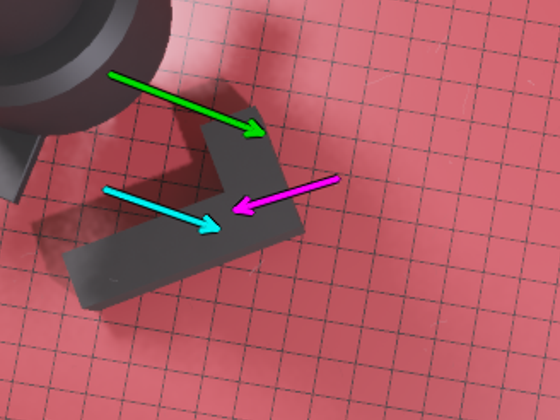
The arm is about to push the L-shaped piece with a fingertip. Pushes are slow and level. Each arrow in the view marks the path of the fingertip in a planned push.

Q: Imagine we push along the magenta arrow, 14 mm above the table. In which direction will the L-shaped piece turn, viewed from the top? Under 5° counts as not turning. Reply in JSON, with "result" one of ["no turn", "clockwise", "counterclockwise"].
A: {"result": "no turn"}
